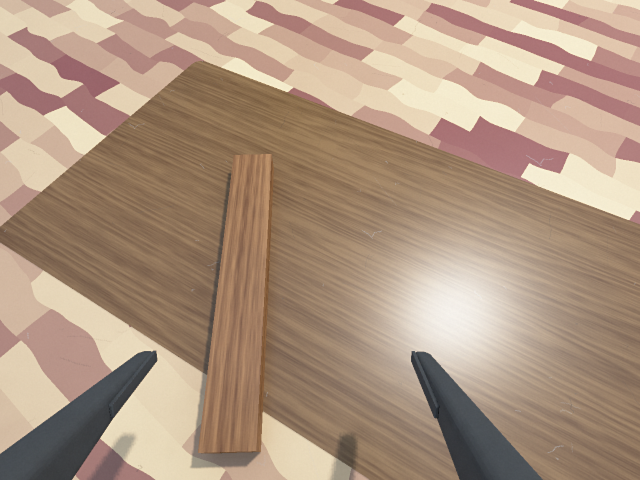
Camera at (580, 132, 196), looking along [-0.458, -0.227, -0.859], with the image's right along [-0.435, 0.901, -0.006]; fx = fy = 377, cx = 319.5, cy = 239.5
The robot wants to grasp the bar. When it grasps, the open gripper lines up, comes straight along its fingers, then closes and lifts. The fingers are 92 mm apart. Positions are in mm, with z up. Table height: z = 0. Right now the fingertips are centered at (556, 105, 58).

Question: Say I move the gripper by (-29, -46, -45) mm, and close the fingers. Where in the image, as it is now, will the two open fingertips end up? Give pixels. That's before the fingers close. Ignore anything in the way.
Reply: (154, 288) and (328, 288)

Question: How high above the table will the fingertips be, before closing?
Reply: 13 mm

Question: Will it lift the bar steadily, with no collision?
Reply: Yes
